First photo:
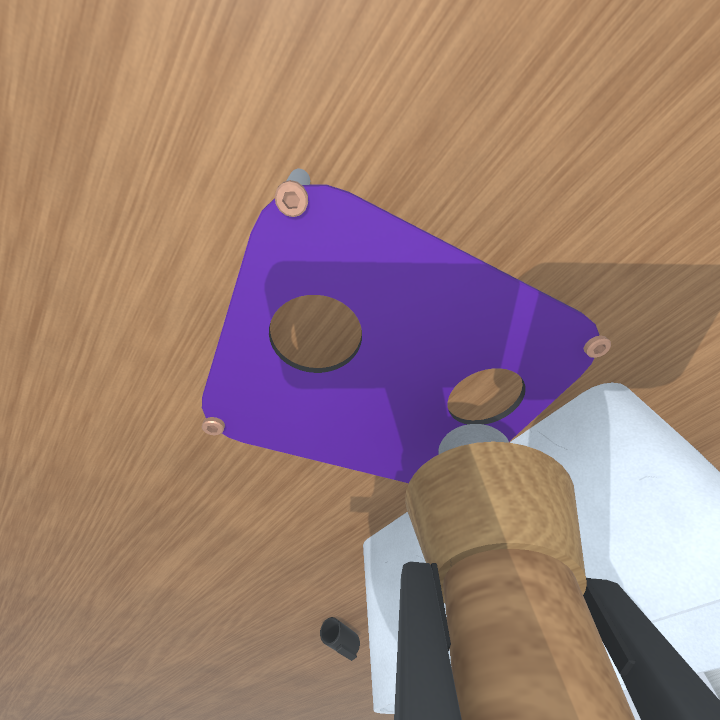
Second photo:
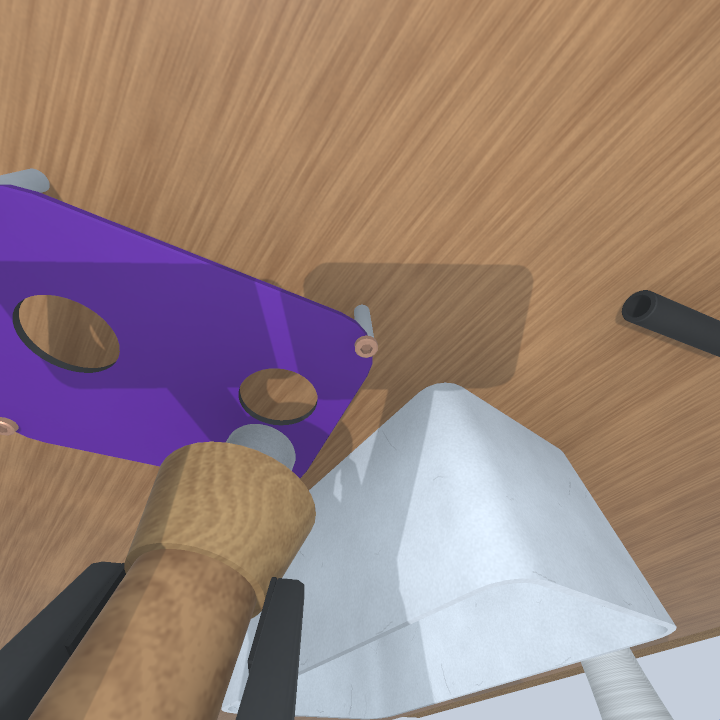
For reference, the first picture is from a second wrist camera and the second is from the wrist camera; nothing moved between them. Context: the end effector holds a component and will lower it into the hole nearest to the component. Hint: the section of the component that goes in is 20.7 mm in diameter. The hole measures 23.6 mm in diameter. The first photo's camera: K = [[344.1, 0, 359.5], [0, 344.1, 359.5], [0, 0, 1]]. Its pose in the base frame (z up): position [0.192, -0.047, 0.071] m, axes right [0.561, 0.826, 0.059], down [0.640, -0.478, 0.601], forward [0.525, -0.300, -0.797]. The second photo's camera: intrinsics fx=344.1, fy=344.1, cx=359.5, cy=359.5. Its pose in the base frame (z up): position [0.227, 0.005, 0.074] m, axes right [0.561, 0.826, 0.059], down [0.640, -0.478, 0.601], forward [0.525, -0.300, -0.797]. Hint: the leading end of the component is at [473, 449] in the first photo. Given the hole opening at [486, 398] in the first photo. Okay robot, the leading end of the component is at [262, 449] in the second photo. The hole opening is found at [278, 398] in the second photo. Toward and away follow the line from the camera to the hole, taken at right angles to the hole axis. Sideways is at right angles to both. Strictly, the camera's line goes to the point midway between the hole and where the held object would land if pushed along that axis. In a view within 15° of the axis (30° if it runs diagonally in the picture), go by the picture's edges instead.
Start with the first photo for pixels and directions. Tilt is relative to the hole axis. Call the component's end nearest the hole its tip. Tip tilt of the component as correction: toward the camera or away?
As correction, the tip should be tilted 11° toward the camera.

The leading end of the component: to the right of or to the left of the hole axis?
Left

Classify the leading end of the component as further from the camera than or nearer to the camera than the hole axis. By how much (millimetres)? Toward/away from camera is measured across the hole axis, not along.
Further, 7.6 mm

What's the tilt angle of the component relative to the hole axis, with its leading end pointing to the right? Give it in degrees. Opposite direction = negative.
5

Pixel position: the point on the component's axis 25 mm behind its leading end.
[492, 525]

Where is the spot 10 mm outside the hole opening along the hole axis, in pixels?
[498, 423]

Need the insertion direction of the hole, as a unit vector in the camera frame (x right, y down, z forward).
[-0.06, -0.60, 0.80]

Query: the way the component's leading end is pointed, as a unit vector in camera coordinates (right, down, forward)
[0.11, -0.49, 0.87]

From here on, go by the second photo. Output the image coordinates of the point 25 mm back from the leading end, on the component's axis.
[225, 525]

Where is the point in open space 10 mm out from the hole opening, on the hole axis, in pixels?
[273, 423]

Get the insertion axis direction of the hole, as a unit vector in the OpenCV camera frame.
[-0.06, -0.60, 0.80]

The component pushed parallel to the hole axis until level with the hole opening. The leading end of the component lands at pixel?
[267, 424]

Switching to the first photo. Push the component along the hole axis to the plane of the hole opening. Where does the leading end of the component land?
[463, 424]
